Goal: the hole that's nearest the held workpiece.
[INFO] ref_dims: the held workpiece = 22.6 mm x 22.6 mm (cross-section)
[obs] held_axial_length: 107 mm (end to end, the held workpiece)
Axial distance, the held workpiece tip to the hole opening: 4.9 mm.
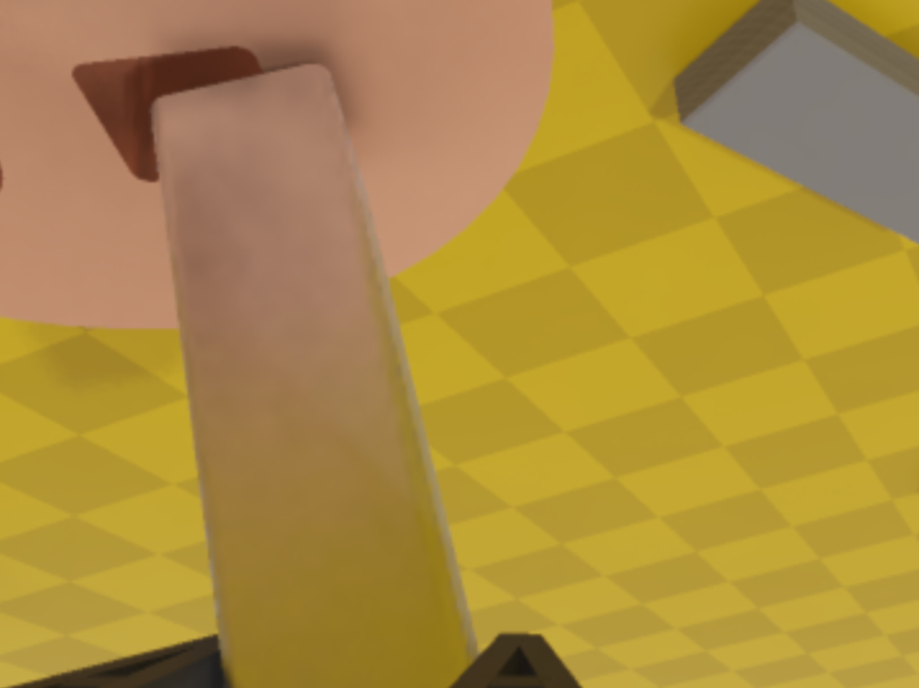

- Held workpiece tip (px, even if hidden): (263, 150)
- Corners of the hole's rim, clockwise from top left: (65, 65), (251, 44), (302, 164), (137, 183)
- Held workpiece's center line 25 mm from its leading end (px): (288, 283)
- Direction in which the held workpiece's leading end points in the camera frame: [-0.28, -0.82, 0.51]
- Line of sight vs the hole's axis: 50°
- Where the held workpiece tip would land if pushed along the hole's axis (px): (262, 120)
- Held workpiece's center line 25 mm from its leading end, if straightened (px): (267, 314)
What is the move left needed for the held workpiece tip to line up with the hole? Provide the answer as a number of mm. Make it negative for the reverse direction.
9
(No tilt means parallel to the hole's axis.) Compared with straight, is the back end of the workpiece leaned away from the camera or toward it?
Toward the camera
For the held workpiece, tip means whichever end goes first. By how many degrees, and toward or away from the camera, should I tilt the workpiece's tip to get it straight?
14 degrees, toward the camera.
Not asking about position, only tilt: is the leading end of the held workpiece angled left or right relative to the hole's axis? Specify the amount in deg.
6° left
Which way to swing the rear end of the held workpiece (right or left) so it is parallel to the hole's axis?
Left
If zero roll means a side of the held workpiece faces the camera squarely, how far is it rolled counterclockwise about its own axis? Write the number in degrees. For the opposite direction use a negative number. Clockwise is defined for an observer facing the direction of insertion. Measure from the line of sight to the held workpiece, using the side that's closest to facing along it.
8
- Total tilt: 15°
